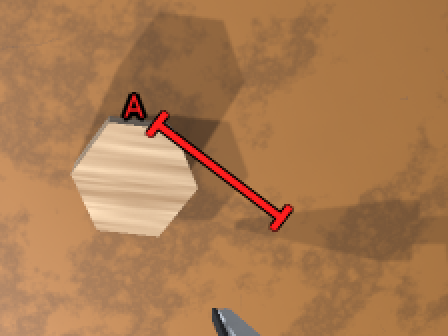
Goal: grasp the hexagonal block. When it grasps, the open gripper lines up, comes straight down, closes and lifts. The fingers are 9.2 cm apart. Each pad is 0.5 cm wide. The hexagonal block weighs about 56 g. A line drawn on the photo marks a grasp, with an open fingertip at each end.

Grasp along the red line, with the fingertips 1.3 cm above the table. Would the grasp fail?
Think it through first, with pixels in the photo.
Open fingertips: (157, 124) and (281, 217)
Way in: a finger hits the hexagonal block at (157, 128).
Answer: Yes
